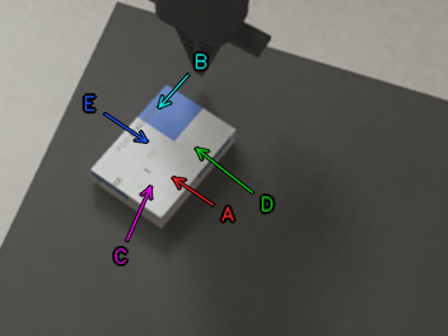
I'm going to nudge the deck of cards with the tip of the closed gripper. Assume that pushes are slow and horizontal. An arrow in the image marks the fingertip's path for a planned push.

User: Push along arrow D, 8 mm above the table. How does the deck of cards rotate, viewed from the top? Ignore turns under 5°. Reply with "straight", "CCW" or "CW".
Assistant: CCW
